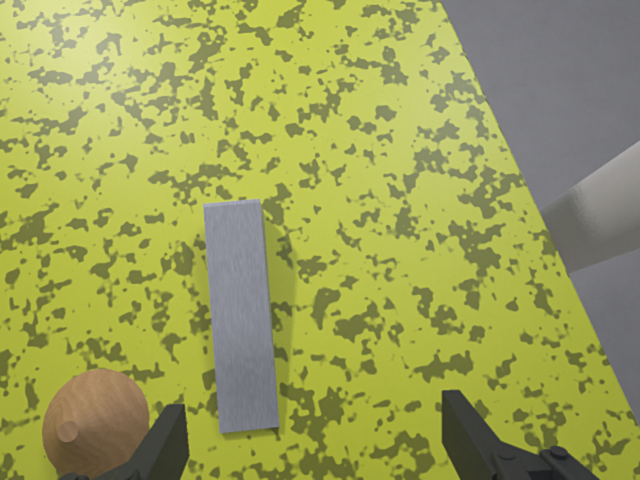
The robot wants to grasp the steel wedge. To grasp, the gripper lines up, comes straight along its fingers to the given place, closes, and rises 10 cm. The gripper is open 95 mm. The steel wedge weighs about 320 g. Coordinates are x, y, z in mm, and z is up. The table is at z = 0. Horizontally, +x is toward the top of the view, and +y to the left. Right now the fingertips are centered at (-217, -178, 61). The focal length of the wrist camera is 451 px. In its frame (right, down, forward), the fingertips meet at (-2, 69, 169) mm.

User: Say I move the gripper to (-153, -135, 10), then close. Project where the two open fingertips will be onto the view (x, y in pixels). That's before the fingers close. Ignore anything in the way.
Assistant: (140, 283) and (323, 275)

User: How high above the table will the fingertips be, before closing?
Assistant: 10 mm

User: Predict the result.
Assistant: It's held firmly, and lifts cleanly.
